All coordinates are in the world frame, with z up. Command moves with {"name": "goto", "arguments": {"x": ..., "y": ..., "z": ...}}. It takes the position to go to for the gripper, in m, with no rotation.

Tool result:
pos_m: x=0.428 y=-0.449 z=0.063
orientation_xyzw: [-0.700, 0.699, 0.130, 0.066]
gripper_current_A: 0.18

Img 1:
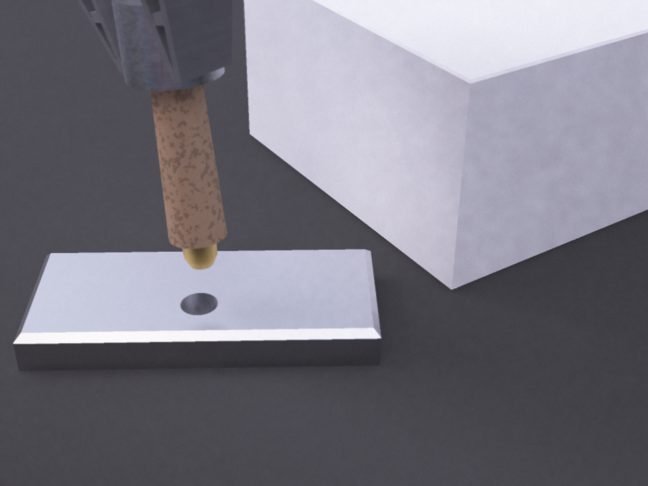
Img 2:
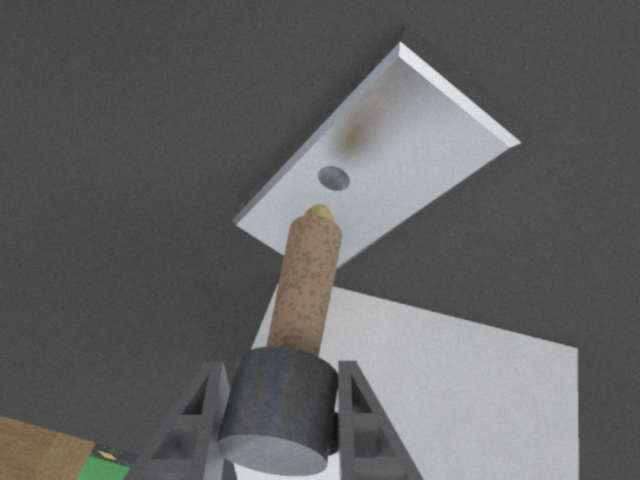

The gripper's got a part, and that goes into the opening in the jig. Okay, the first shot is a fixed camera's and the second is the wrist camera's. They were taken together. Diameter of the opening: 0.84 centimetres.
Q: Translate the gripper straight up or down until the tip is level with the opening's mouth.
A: {"name": "goto", "arguments": {"x": 0.428, "y": -0.449, "z": 0.053}}
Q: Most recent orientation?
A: [-0.700, 0.699, 0.130, 0.066]
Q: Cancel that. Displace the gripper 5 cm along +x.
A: {"name": "goto", "arguments": {"x": 0.478, "y": -0.449, "z": 0.063}}
